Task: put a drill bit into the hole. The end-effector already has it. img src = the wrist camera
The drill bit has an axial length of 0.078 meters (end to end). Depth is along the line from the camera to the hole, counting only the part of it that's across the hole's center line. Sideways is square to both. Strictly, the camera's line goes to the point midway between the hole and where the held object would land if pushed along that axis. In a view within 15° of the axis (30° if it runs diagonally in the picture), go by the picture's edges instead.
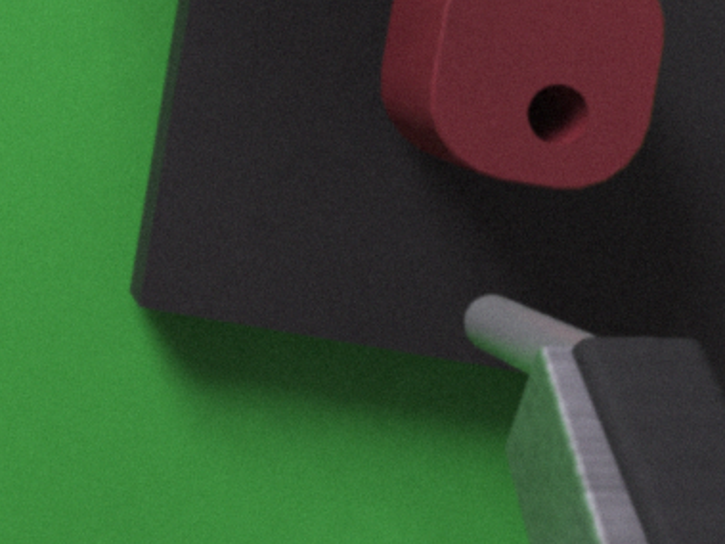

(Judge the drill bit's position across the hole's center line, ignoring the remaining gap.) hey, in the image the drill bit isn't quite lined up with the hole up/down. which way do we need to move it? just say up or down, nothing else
up
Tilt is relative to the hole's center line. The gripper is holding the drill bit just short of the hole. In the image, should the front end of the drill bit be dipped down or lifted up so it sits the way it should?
up
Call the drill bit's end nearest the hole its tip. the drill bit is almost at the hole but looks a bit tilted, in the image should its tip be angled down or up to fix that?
its tip should be angled up.
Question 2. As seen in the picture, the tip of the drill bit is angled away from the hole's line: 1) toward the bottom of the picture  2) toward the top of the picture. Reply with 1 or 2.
1
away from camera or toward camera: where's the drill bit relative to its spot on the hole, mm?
toward camera, 3.9 mm
